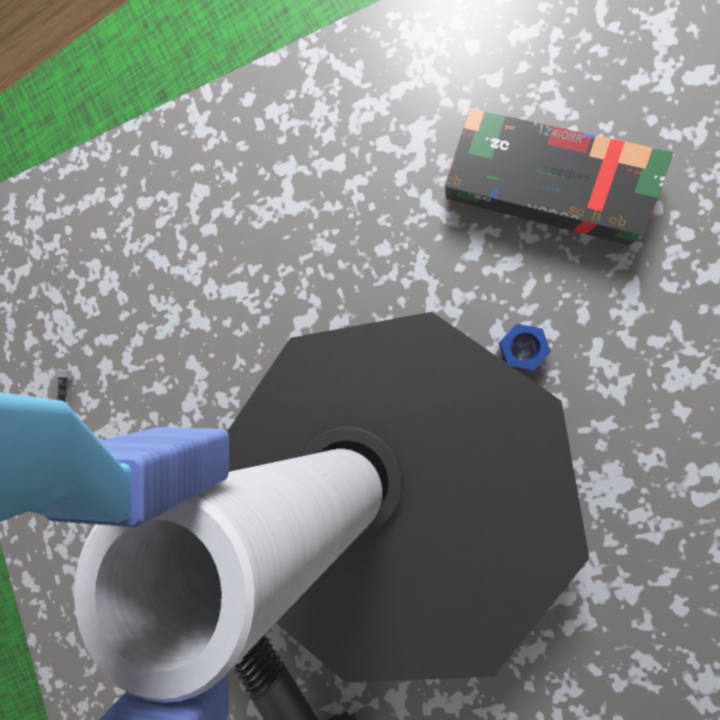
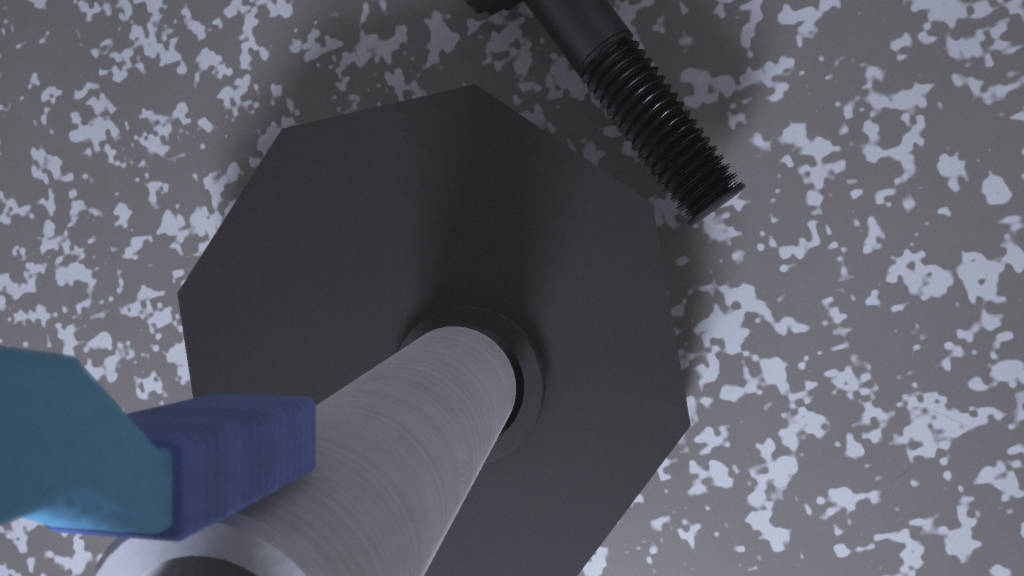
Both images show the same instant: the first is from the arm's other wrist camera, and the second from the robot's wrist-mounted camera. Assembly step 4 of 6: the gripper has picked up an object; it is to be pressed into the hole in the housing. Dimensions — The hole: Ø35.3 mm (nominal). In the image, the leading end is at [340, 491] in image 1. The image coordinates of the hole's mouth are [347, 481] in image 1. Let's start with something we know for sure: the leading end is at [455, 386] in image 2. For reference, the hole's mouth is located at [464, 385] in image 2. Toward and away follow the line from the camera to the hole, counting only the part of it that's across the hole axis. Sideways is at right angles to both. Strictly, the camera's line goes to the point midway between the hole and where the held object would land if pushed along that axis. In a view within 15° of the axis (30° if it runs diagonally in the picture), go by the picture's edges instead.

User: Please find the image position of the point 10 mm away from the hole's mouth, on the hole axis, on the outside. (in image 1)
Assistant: [342, 487]
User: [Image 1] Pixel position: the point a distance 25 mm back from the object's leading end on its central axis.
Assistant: [322, 501]
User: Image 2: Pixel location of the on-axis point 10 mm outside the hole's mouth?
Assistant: [455, 390]
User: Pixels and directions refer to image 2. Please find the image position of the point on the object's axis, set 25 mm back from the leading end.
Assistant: [432, 412]
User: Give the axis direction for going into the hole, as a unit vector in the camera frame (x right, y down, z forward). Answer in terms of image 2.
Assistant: [0.19, 0.00, 0.98]
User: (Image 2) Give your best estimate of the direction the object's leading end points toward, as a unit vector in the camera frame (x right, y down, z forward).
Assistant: [0.16, -0.13, 0.98]
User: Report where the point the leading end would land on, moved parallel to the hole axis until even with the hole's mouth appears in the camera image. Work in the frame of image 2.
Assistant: [466, 381]
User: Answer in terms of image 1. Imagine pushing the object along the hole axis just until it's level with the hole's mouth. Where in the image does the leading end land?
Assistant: [346, 484]
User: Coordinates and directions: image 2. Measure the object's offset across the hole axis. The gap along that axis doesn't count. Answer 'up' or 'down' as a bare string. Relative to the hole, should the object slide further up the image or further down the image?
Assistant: down
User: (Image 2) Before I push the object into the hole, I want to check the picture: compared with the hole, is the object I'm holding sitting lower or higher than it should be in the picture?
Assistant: higher
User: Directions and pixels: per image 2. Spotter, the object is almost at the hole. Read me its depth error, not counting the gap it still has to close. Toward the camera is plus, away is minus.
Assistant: +1 mm
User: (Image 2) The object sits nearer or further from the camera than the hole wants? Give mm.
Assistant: Nearer, 1 mm.
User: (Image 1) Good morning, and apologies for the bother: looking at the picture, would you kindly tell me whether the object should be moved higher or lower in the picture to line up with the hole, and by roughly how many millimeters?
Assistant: Higher, by 1 mm
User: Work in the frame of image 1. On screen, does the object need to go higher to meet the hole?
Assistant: Yes
